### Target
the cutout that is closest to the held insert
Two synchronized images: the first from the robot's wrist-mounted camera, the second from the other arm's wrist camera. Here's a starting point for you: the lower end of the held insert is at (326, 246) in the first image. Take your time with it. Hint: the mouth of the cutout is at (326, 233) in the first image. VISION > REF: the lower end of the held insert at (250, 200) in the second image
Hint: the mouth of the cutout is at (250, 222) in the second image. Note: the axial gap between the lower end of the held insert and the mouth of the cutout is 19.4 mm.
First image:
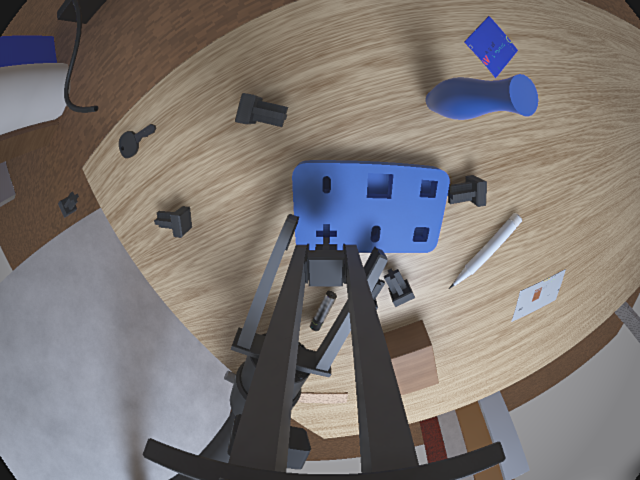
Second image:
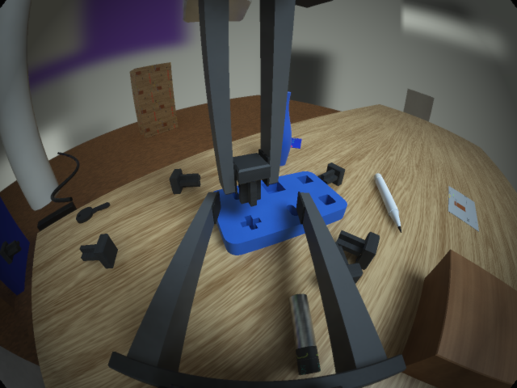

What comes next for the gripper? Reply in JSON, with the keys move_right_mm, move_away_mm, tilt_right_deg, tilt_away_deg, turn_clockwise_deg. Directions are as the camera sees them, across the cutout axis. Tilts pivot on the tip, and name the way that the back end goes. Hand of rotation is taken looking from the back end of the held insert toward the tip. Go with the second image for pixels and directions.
{"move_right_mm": 0.1, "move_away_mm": -0.4, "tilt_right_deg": 0, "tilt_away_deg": 0, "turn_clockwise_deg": 0}
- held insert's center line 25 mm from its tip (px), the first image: (325, 270)
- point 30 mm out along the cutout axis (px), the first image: (326, 256)
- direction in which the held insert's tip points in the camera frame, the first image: [0.01, -0.48, 0.87]
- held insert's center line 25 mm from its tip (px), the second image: (249, 165)
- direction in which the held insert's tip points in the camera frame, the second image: [0.00, 0.81, 0.59]
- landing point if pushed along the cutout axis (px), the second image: (250, 221)
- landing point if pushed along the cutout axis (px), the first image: (326, 233)
